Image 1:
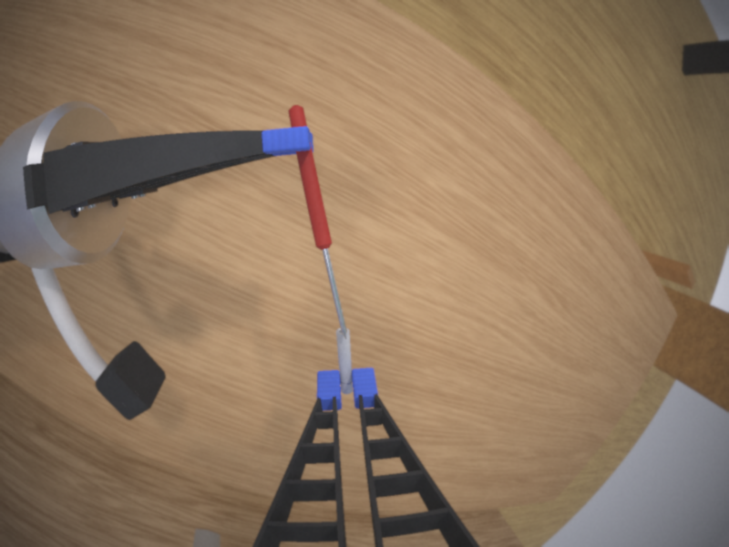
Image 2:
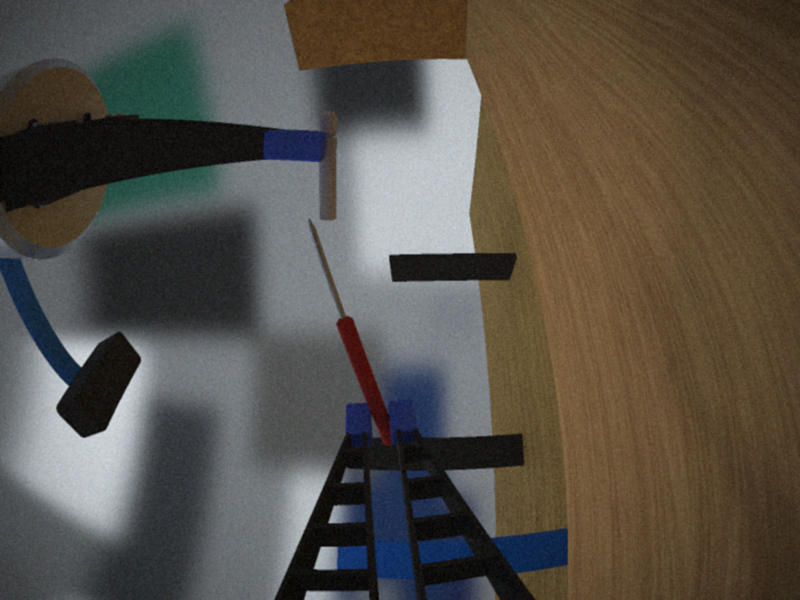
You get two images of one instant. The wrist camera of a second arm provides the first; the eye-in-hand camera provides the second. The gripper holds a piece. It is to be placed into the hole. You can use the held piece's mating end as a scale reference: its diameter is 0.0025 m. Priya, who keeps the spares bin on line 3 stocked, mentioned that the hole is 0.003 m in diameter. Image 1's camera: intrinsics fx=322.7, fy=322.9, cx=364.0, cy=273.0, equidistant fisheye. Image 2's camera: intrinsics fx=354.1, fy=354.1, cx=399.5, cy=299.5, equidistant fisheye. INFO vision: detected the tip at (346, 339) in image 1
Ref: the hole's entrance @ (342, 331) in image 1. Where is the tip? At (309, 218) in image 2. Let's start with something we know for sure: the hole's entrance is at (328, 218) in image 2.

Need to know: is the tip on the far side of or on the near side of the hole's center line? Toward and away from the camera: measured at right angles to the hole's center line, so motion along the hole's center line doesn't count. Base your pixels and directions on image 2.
far side

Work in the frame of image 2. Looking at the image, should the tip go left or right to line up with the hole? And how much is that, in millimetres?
6.5 mm right

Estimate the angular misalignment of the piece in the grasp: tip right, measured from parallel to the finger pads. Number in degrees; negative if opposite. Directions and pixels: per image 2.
-14

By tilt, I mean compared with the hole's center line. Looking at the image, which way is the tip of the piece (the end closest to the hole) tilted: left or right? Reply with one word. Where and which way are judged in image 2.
left

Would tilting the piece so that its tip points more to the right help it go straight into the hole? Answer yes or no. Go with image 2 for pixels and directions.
yes

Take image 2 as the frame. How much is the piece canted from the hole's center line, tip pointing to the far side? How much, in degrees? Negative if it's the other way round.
12

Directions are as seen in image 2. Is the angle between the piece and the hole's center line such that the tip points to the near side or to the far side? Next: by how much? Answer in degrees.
12° to the far side
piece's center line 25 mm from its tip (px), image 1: (332, 280)
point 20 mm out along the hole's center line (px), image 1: (340, 288)
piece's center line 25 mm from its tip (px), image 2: (331, 285)
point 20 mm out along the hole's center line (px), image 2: (329, 272)
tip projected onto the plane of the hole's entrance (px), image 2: (309, 217)
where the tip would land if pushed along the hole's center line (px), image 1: (346, 339)

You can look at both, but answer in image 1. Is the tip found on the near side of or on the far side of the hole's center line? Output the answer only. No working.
near side

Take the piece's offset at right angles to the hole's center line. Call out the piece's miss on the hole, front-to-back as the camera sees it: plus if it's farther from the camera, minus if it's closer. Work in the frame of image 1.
-6.6 mm

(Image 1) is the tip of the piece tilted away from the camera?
no
